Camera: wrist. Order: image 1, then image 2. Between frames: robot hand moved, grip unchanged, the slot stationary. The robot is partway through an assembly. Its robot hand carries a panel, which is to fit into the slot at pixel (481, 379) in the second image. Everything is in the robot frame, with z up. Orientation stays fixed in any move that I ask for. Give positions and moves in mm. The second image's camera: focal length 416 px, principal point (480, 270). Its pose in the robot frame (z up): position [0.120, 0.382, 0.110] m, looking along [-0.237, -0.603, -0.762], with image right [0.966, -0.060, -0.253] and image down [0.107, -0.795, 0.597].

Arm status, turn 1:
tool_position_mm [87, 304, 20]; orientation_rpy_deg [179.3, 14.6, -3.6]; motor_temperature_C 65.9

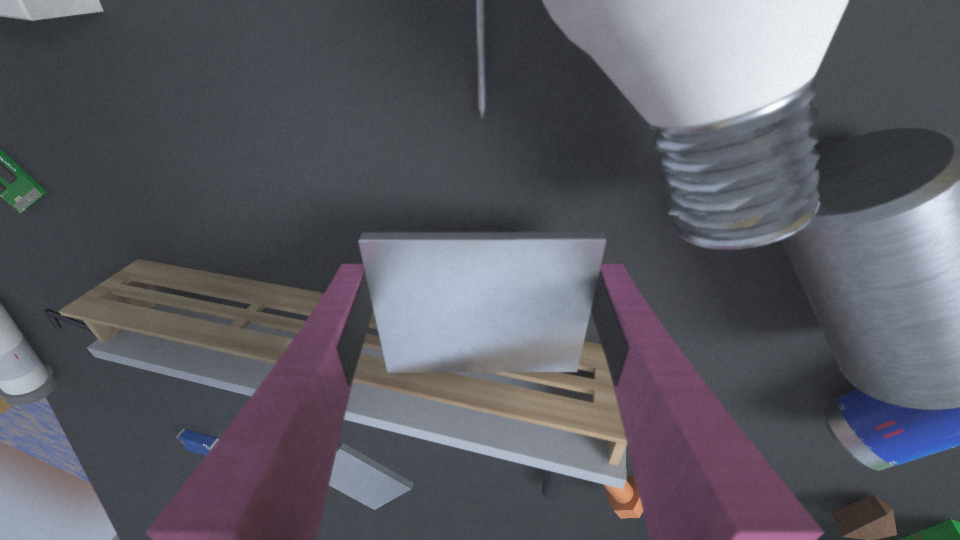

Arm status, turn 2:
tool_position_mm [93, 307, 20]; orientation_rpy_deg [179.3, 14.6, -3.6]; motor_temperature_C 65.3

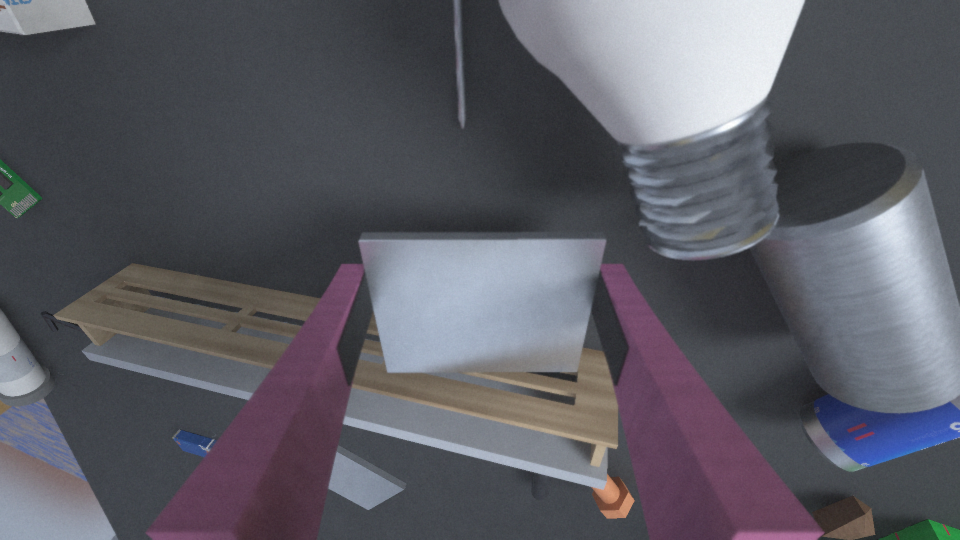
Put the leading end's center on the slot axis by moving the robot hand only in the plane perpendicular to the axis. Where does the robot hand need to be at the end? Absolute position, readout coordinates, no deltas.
[93, 307, 20]
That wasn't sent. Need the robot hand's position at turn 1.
[87, 304, 20]
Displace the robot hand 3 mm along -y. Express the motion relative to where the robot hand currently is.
[0, -3, 0]
